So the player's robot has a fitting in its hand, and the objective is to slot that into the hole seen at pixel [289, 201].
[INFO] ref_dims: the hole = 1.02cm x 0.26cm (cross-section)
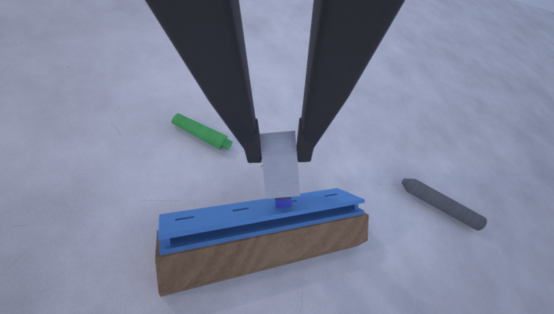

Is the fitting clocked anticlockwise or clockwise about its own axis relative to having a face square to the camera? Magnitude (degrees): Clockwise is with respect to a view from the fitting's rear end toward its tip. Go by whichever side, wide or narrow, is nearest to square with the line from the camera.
Unclear from this view: somewhere between 21° clockwise and 9° anticlockwise. I'd look again from closer, or from another side.

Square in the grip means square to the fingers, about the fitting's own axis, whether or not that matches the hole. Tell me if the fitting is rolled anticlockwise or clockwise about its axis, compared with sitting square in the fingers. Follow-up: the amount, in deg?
Hard to tell from this view: somewhere between 19° clockwise and 10° anticlockwise. I'd look again from closer, or from another side.

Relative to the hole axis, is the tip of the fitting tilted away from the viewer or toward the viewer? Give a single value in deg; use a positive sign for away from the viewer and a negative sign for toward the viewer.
-3

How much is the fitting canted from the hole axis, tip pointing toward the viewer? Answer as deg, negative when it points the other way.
3

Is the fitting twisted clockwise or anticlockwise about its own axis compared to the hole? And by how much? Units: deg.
Hard to tell from this view: probably between 33° clockwise and 3° clockwise. A closer look or another angle would help.

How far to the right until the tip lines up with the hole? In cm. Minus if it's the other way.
0.33

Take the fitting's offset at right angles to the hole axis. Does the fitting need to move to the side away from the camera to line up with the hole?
Yes

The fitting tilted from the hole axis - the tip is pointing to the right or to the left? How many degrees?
Right, 4°

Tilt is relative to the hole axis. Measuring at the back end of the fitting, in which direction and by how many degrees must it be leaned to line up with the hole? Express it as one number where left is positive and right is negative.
-4°
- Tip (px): (283, 206)
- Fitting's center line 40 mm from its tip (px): (278, 139)
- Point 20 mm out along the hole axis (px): (288, 170)
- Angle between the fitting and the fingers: 58°
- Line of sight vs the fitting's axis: 73°
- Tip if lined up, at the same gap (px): (289, 201)
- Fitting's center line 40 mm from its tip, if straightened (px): (282, 139)
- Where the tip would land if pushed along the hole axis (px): (283, 207)
